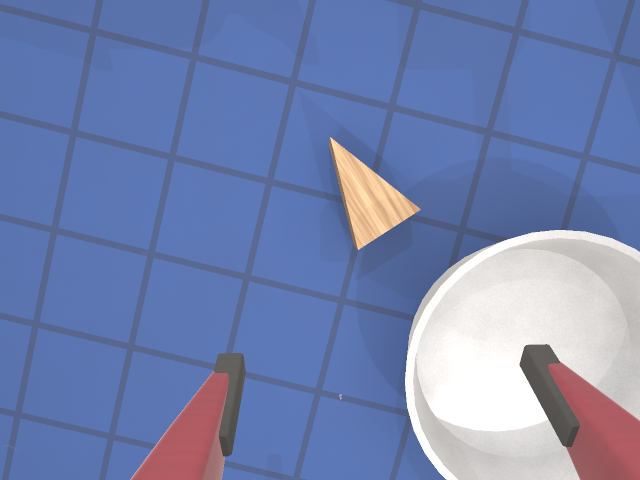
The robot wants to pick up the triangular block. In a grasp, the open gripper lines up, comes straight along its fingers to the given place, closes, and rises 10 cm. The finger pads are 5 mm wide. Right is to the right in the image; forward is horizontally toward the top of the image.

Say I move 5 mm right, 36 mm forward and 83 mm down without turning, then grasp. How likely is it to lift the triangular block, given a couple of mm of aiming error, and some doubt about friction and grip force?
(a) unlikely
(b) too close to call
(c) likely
b

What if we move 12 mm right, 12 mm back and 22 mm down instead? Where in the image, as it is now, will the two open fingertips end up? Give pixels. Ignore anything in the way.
[294, 374] and [526, 367]

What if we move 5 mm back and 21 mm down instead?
[256, 354] and [490, 347]

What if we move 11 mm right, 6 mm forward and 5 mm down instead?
[286, 336] and [553, 329]
